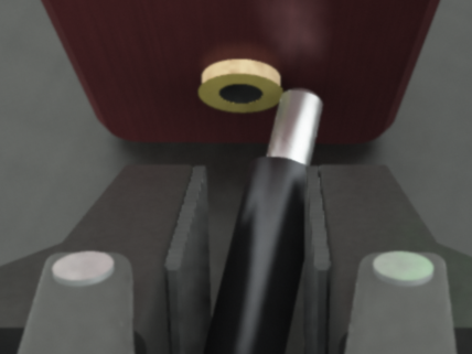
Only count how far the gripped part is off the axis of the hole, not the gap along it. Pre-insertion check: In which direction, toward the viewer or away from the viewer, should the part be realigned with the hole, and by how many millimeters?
Away from the viewer, 1 mm

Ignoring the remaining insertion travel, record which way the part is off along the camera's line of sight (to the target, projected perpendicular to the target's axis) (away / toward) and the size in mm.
Toward, 1 mm

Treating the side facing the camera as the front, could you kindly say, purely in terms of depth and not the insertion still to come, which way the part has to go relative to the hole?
Toward the back

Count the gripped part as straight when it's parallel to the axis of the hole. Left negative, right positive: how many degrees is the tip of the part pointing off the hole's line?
12°

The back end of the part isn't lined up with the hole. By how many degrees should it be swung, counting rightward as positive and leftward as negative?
+12°

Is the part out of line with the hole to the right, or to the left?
right
